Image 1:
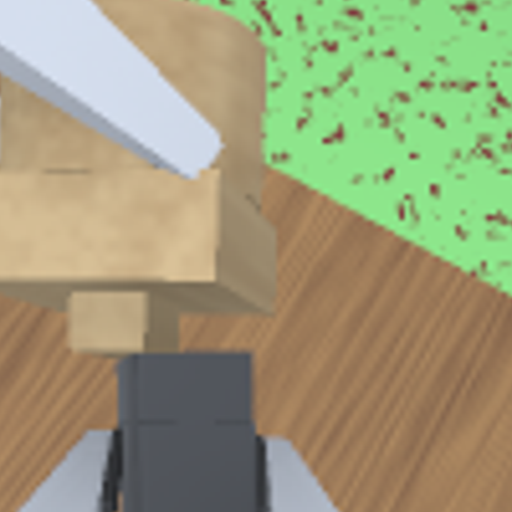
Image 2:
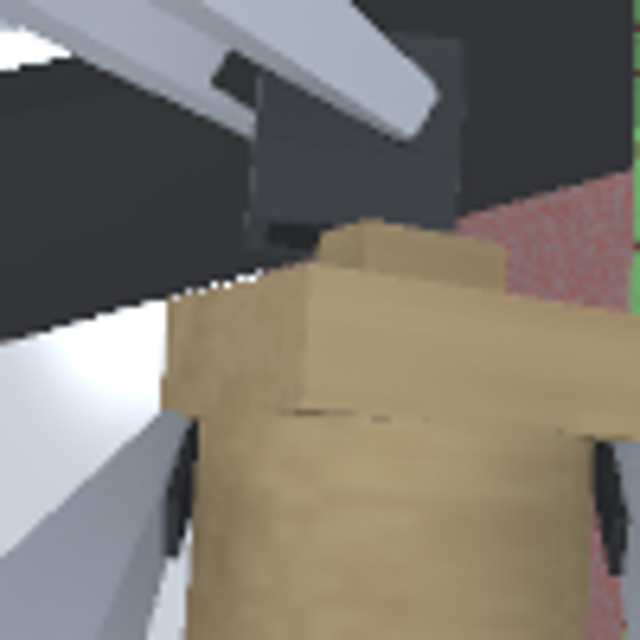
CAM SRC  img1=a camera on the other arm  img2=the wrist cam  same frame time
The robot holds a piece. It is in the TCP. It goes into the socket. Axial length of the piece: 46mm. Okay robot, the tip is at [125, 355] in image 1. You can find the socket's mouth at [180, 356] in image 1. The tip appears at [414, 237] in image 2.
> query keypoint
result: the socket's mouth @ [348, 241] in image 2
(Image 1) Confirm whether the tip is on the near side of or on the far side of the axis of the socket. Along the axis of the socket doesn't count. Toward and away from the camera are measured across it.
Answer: far side

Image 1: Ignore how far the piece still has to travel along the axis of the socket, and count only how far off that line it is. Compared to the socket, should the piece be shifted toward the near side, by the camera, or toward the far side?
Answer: Toward the near side, 5.9 mm.

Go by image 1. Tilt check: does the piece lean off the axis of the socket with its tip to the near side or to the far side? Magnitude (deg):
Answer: near side, 0.5 deg
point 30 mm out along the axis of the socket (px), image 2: [334, 491]
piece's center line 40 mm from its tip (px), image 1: [136, 87]
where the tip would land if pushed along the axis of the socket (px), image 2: [414, 231]

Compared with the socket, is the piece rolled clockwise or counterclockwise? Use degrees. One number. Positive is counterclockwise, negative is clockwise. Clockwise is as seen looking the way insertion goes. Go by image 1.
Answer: -23.4

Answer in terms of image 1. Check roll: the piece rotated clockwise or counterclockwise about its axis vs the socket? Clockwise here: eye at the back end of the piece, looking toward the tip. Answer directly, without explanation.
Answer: clockwise

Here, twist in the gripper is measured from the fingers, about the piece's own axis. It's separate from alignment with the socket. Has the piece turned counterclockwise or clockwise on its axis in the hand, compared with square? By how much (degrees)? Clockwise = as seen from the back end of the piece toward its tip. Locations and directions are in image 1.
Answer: clockwise, 30.8 deg
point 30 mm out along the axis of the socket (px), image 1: [174, 148]
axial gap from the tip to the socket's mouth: 0.7 mm

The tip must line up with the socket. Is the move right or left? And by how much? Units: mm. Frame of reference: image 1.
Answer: right, 7.9 mm

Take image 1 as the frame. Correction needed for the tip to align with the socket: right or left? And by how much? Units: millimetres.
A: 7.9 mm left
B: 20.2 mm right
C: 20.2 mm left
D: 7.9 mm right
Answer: D

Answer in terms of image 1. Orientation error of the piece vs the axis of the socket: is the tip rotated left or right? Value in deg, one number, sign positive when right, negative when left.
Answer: -3.8

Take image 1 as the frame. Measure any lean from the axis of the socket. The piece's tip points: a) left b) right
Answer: a
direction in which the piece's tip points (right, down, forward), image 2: [0.05, -0.99, 0.14]
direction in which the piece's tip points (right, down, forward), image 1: [-0.03, 1.00, -0.06]
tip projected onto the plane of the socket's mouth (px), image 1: [125, 360]
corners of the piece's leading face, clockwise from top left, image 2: [324, 232], [368, 219], [503, 243], [454, 254]

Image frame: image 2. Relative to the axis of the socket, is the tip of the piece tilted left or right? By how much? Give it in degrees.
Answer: right, 0.4 deg

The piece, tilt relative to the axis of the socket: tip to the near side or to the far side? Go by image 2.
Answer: near side
